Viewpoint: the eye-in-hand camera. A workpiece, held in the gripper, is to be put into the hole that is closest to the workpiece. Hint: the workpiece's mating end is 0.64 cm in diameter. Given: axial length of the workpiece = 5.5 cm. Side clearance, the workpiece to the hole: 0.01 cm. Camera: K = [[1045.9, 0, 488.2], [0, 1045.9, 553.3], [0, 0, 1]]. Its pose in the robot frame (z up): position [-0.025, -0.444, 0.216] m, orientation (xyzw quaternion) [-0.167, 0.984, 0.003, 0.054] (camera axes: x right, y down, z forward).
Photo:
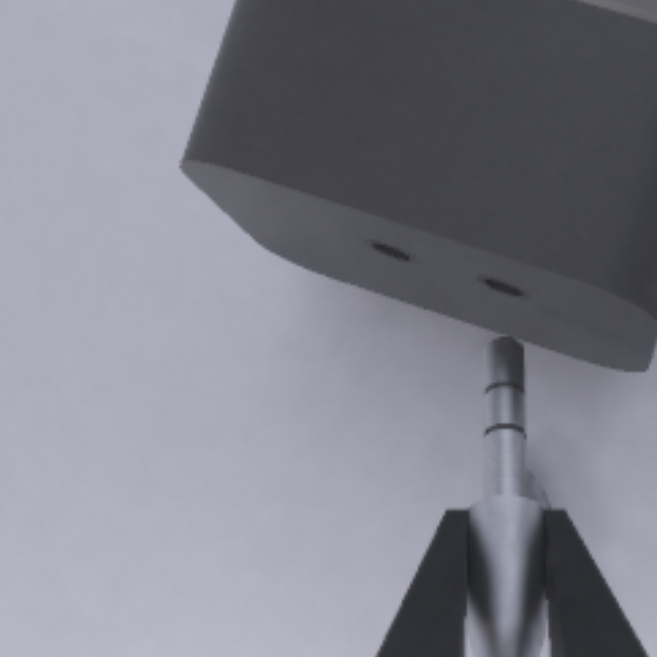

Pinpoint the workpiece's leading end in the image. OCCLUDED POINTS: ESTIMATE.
(504, 345)
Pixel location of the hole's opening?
(504, 287)
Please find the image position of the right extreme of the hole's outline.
(523, 294)
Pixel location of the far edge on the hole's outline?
(502, 292)
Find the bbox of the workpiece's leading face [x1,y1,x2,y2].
[490, 336, 518, 353]
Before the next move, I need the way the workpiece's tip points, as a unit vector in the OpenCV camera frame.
[0.00, -0.91, 0.42]
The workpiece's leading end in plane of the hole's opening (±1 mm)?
no
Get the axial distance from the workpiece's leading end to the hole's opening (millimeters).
8.7 mm
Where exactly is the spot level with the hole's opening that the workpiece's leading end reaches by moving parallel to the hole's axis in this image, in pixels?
(522, 293)
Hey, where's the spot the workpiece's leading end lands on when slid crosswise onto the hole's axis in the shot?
(486, 339)
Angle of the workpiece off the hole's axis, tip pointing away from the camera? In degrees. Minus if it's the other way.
28
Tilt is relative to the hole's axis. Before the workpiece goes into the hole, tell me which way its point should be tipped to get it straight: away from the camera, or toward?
Toward
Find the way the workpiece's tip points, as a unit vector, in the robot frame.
[0.34, -0.85, -0.41]
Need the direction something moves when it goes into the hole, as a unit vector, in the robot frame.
[0.00, -1.00, 0.00]
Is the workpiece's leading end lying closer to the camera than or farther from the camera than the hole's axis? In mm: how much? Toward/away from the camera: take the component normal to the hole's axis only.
closer, 0.8 mm
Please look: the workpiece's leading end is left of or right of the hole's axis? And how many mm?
right, 3.1 mm
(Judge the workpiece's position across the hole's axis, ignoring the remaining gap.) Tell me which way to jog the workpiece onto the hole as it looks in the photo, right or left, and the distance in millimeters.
Left, 3.1 millimeters
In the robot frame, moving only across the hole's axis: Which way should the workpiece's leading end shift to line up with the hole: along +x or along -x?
+x
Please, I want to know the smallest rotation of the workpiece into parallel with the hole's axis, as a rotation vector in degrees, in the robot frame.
[-25, 0, -21]
